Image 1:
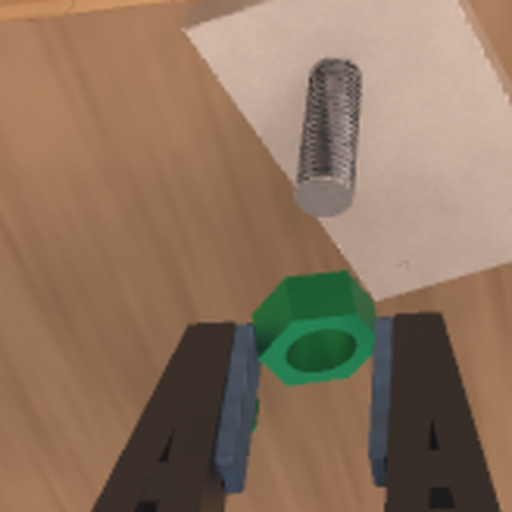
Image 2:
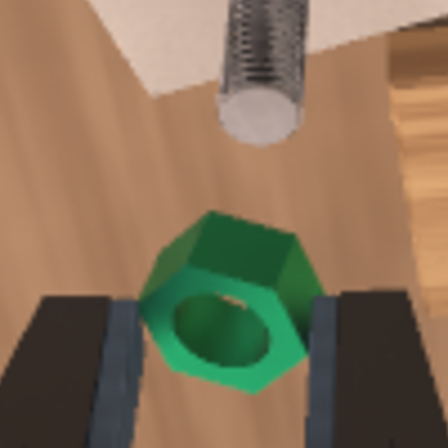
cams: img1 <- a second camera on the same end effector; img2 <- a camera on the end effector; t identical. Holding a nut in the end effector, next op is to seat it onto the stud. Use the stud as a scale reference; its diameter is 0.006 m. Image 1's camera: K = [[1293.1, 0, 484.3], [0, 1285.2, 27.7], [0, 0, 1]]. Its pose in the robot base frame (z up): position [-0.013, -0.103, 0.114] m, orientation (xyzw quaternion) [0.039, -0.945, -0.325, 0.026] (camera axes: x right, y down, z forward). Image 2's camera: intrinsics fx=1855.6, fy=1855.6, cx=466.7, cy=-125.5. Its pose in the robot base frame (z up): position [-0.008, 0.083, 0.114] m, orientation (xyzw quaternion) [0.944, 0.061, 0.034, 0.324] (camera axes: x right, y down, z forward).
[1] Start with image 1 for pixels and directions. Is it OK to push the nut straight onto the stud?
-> Not yet. Swing the nut's rear end 13° to the left and 2° nearer to the camera, pivoting on its leading end. Then guide it straight on.
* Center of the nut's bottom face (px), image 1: (312, 304)
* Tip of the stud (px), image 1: (323, 198)
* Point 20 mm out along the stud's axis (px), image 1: (306, 363)
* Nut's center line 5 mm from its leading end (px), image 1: (321, 350)
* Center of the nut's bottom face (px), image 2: (245, 271)
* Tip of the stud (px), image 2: (259, 117)
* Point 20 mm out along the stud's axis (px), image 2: (238, 355)
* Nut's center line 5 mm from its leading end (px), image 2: (221, 330)
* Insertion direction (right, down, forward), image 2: [-0.02, -0.62, 0.79]
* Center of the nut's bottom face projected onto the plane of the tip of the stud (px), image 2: (259, 117)
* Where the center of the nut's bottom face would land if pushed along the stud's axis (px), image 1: (323, 198)
